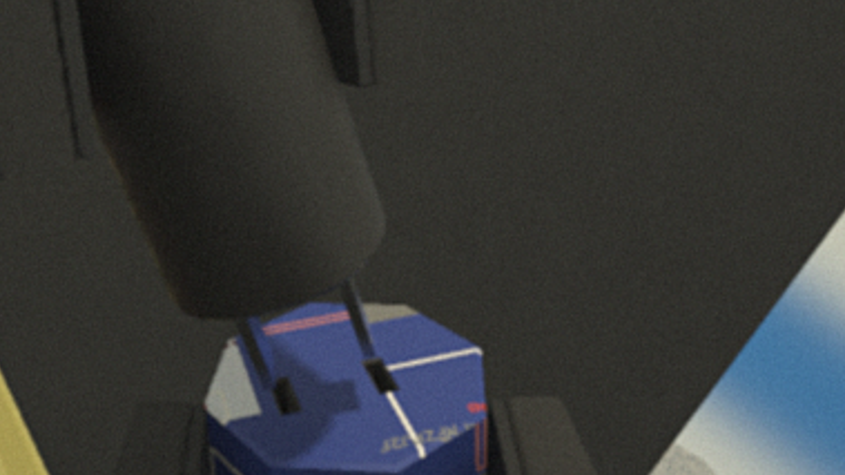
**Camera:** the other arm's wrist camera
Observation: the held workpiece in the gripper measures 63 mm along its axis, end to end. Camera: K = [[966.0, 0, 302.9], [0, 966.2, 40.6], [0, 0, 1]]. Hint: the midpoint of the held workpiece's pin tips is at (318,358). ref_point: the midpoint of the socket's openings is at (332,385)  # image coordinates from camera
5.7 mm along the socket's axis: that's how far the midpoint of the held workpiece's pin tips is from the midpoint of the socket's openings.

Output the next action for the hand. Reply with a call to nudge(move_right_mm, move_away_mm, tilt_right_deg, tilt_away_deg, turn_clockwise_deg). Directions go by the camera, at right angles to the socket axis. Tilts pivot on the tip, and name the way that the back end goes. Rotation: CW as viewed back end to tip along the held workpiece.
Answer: nudge(1.6, 2.6, 15, 6, -11)
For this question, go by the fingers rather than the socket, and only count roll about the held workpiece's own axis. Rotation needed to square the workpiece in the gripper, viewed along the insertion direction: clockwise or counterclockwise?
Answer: Counterclockwise
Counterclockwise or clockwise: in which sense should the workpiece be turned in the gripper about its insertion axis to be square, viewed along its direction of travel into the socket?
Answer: Counterclockwise
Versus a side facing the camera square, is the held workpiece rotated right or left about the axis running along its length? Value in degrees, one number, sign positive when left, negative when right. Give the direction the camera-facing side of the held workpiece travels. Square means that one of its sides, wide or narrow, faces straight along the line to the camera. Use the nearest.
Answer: 9
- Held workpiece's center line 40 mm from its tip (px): (207,73)
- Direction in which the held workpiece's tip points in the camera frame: [0.31, 0.89, 0.34]
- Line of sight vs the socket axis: 55°
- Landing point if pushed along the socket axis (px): (320,398)
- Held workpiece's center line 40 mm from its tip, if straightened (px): (300,45)
